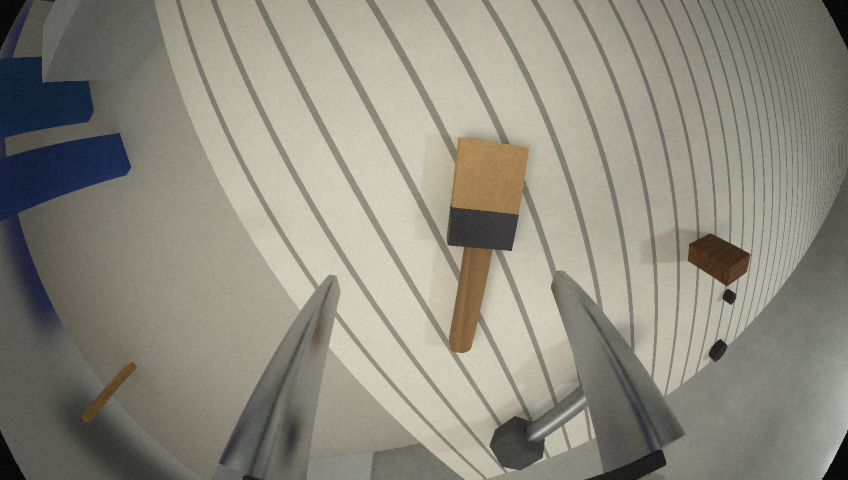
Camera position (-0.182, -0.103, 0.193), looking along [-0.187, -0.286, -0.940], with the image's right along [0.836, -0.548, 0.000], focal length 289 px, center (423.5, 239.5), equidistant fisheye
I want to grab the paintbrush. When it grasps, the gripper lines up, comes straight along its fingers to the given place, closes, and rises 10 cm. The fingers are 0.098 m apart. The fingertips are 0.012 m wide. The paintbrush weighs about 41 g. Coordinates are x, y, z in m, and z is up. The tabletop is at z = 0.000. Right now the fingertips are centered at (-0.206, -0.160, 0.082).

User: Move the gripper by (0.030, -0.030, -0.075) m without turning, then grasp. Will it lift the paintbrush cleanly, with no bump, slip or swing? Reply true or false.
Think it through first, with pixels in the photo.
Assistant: Open fingertips: (428, 242) and (560, 240)
Their height above the table: 0.007 m
Way in: clear.
The fingers overlap it by 0.007 m from their tips.
Width at the pads: 0.045 m
Once gripped, the pads press on it head-on.
Weight: about 41 g
Center of mass: (479, 239)
The pads can hold that.
Answer: true

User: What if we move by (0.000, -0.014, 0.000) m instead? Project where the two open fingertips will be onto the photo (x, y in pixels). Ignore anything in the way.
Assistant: (357, 305) and (562, 299)

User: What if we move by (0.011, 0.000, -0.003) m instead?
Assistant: (359, 268) and (570, 263)

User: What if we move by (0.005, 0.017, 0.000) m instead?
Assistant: (323, 248) and (549, 245)

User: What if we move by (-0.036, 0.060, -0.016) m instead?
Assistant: (232, 211) and (417, 203)

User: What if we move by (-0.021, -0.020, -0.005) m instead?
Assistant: (336, 326) and (526, 322)

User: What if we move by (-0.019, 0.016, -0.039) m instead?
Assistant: (315, 245) and (485, 243)

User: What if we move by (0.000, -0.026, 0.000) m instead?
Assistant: (374, 324) and (569, 315)

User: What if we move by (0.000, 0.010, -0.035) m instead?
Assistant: (344, 238) and (521, 236)
